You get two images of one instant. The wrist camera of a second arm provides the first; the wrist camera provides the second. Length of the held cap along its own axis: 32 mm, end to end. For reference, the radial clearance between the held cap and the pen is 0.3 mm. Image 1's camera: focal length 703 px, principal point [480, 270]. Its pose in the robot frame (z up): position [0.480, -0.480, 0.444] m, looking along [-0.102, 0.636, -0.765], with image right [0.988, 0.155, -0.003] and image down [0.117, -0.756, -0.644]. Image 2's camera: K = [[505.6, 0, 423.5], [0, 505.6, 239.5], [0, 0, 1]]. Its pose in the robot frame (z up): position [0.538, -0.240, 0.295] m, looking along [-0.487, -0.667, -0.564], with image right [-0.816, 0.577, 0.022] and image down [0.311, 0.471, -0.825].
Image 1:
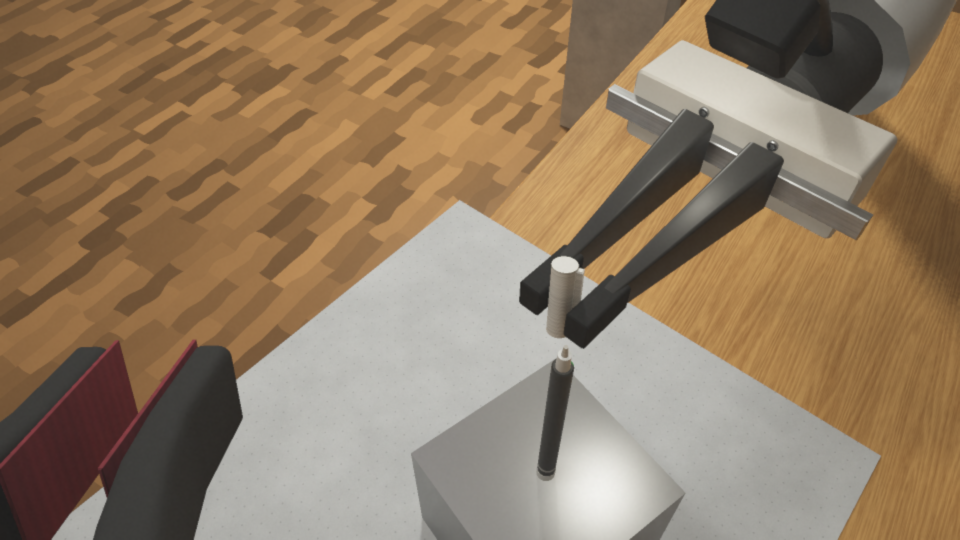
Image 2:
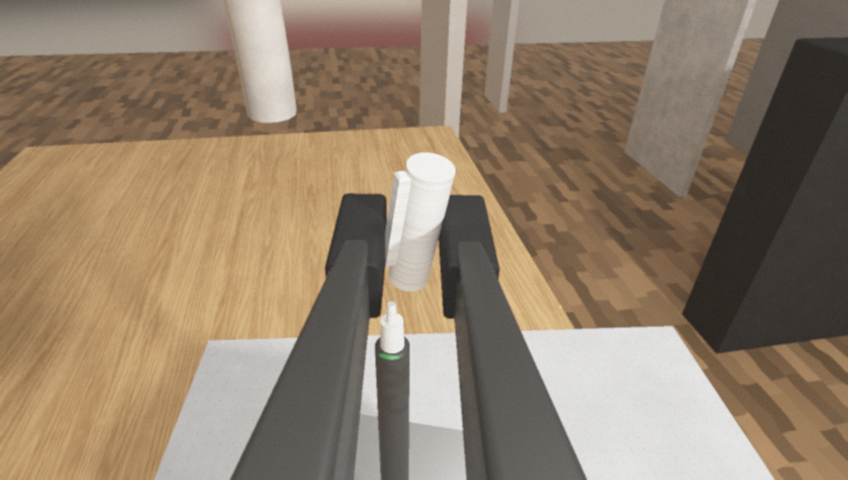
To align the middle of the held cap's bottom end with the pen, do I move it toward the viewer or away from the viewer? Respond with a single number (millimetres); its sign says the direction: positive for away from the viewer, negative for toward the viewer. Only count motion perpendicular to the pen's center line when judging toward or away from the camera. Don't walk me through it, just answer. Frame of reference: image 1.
-2

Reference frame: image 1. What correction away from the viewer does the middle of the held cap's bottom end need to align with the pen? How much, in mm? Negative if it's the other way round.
-2

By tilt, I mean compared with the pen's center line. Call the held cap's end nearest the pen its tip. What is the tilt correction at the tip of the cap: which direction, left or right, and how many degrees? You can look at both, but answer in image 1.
Left, 2°

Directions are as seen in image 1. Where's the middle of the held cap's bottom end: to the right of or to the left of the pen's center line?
Left

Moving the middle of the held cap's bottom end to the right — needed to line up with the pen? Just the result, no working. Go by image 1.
Yes

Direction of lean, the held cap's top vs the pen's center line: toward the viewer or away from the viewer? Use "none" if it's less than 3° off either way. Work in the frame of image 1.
Away

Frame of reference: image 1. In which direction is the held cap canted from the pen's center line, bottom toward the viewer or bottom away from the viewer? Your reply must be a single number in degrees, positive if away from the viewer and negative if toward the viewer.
-12
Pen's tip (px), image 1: [566, 346]
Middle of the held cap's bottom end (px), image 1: [558, 330]
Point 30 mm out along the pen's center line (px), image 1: [573, 300]
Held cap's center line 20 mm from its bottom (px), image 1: [562, 290]
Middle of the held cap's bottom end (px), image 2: [408, 276]
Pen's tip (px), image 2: [391, 303]
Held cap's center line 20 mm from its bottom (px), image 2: [421, 214]
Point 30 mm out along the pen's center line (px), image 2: [389, 198]
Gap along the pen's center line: 8 mm
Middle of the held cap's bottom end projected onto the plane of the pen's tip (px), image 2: [408, 302]
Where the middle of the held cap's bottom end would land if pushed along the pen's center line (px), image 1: [556, 342]
